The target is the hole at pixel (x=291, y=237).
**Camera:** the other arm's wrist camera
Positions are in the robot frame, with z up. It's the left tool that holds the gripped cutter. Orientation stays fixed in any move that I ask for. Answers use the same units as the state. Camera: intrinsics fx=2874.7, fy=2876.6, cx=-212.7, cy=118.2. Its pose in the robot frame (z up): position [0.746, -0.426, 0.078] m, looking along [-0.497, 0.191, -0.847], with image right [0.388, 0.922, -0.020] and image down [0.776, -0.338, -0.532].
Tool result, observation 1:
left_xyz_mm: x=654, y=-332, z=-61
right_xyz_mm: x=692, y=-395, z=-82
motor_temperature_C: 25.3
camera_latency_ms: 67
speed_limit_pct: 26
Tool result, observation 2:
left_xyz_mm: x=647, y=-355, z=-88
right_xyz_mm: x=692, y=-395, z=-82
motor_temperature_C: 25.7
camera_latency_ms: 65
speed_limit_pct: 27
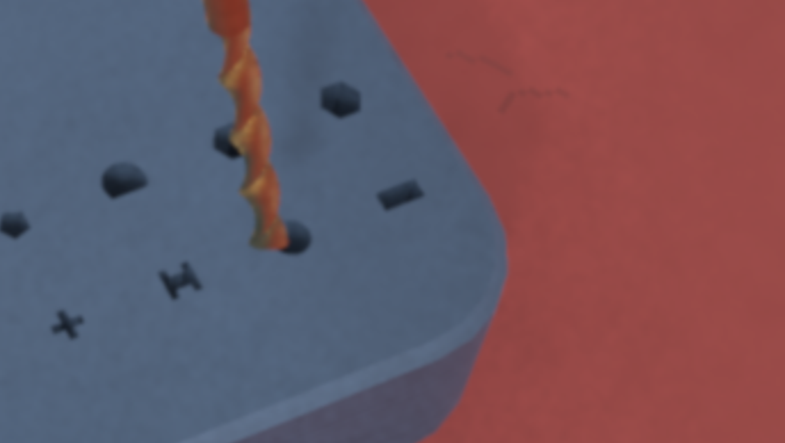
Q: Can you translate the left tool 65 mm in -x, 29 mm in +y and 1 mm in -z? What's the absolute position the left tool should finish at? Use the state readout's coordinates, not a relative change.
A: x=582, y=-326, z=-89
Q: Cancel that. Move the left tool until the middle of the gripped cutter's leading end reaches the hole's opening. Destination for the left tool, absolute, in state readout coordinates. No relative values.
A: x=642, y=-349, z=-99
